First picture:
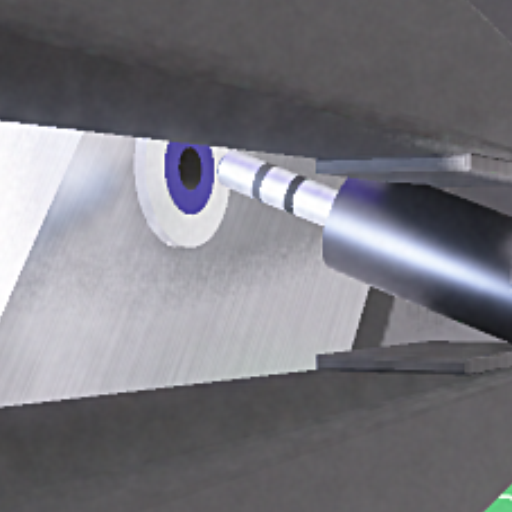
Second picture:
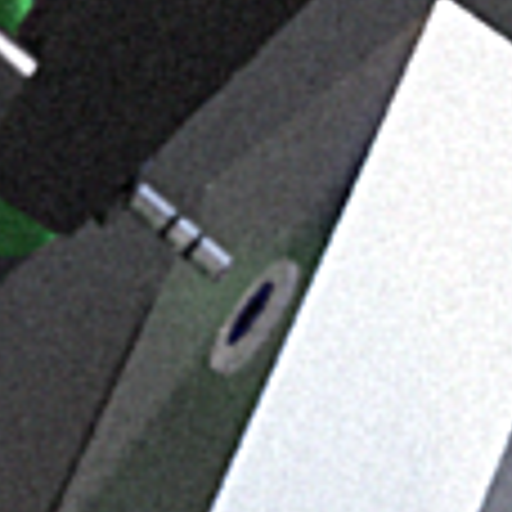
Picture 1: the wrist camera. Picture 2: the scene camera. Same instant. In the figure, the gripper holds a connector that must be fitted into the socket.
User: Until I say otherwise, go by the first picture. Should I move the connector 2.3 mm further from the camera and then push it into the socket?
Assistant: No. Swing the connector's rear end 20° toward the top of the picture, pivoting on its tip. Then make that move, and push it straight in.
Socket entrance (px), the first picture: (190, 168)
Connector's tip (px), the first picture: (224, 166)
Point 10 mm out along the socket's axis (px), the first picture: (282, 166)
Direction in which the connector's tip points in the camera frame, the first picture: [-0.87, -0.35, 0.34]
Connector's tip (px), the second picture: (225, 273)
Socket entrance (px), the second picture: (250, 313)
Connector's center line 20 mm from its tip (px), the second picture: (91, 159)
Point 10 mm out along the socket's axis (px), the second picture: (179, 265)
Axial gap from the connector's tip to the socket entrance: 5.2 mm
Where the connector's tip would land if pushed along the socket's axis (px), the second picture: (262, 298)
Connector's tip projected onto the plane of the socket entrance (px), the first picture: (176, 167)
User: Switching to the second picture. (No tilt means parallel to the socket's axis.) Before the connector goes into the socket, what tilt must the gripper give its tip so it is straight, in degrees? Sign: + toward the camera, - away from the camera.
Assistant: -19°
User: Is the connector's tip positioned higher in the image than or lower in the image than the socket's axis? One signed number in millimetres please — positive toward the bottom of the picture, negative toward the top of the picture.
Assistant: -2.2
